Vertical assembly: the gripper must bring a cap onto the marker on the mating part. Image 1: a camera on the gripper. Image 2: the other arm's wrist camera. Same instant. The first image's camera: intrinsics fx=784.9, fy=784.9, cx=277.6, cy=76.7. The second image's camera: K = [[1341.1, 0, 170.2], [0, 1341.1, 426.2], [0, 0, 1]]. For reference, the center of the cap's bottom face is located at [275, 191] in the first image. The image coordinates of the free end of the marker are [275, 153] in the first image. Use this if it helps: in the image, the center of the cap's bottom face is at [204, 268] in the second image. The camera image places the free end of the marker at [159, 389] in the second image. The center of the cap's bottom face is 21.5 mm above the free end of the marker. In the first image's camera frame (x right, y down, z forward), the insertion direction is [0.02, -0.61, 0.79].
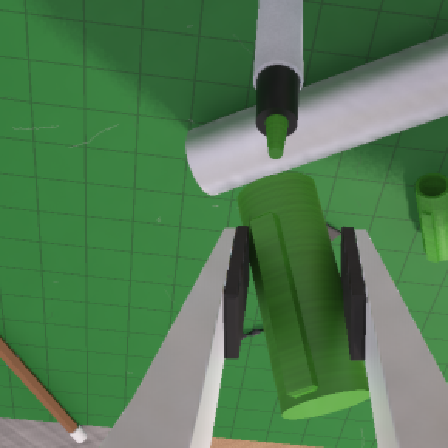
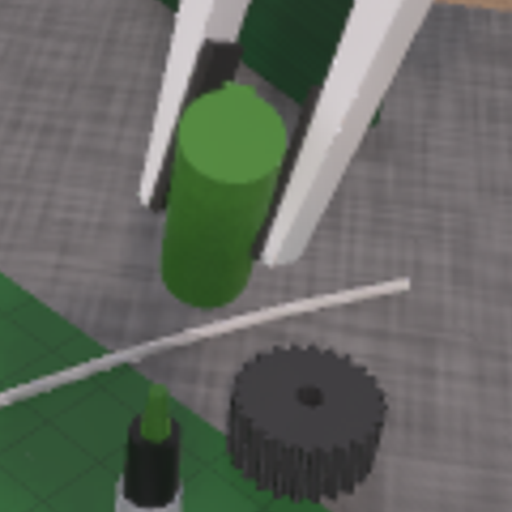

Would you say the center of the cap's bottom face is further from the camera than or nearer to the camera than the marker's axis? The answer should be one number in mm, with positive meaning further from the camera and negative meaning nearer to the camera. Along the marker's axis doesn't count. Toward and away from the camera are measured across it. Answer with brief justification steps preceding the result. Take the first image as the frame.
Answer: The first image: leading end at [275, 191], marker at [275, 153]
The second image: leading end at [204, 268], marker at [159, 389]
Let g be the gap along the axis, d the offset away from the first image's camera, and s the offset to the right in the first image
s ≈ 0.3 mm
In the first image it looks 7.2 mm out along the axis: 0.68 g + 0.73 d = 7.2
In the second image it looks 21.2 mm out along the axis: 0.72 g - 0.58 d - 0.39 s = 21.2
Solving: g = 21.5 mm, d = -10.1 mm
Final answer: -10.1
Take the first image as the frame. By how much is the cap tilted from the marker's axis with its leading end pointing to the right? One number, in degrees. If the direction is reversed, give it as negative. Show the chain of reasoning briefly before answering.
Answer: Leading end at [275, 191]
30 mm back along its center line: [312, 344]
If it were straight, that would be at [271, 323]
The difference has a component of 42.7 px to the right
At about 5.91 px/mm, that's 42.7 / 5.91 = 7.2 mm
Its rear end leans asin(7.2 / 30) = 14° that way, so its leading end points to the left
Final answer: -14
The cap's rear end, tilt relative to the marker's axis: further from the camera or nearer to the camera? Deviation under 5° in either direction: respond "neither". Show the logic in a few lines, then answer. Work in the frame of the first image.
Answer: If it were straight, the cap would be seen about 46° from end-on
It's seen about 65° from end-on
Its rear end leans 65 - 46 = 19° further from the camera, so its leading end points nearer to the camera
Final answer: further
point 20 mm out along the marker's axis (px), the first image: [273, 221]
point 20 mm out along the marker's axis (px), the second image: [166, 304]
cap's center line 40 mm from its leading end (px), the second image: [232, 136]
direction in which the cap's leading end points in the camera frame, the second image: [-0.07, 0.36, 0.93]
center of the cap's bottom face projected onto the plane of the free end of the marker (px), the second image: [194, 360]
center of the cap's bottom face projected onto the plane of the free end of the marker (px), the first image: [278, 119]
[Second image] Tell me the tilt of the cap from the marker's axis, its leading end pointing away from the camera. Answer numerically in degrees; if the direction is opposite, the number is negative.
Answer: 23
